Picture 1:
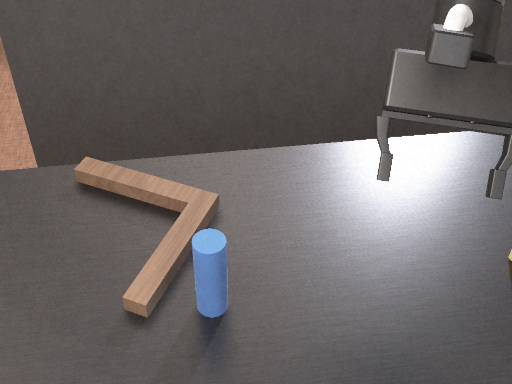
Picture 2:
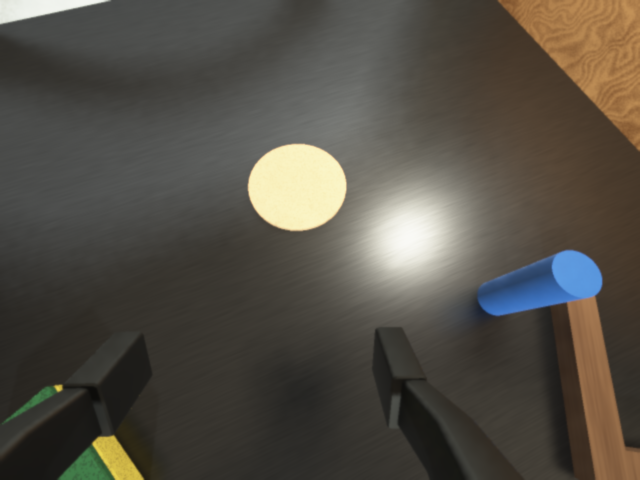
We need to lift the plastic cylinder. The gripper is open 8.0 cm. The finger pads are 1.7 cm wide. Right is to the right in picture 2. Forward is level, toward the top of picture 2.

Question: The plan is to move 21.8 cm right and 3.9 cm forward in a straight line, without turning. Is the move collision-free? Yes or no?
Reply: Yes
